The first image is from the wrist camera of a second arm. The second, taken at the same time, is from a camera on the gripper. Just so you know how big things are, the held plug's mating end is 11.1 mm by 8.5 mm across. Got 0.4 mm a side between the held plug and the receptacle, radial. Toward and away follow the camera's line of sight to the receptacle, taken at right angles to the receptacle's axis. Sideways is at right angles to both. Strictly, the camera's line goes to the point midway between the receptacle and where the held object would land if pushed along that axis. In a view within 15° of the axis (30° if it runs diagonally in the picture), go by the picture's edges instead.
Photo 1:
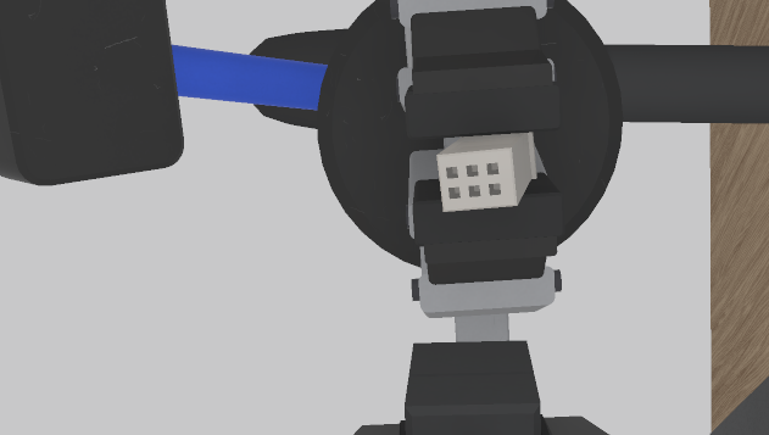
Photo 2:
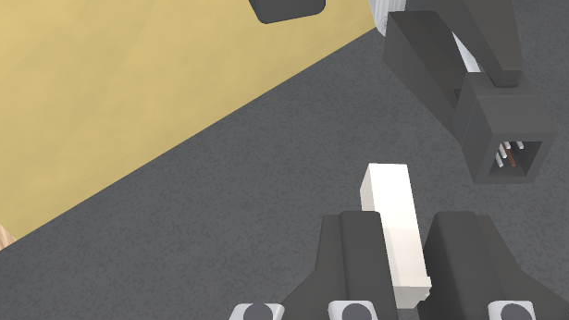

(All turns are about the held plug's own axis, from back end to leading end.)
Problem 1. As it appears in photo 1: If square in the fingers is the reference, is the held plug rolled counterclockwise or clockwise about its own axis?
Counterclockwise
